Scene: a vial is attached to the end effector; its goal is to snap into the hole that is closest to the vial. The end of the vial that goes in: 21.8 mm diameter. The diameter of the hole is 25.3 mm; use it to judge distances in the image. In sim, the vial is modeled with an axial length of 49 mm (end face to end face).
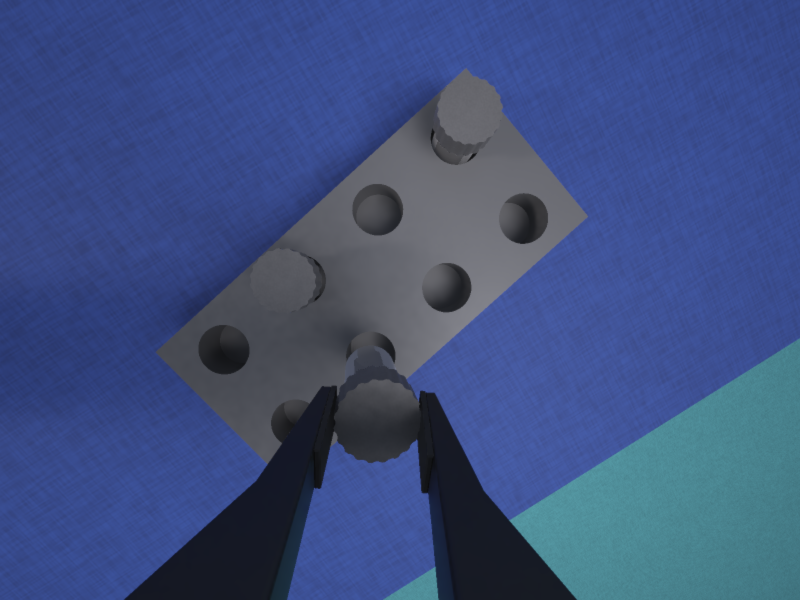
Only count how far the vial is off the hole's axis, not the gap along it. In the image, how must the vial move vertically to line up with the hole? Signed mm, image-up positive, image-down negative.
+1 mm

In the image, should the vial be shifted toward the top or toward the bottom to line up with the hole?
Toward the top

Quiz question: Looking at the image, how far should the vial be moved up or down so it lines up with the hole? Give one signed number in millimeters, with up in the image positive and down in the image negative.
+1 mm

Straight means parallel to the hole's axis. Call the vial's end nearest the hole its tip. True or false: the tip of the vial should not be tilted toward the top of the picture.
True

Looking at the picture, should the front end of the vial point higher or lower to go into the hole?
lower

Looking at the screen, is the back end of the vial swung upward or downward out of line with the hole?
downward

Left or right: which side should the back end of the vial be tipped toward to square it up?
Left
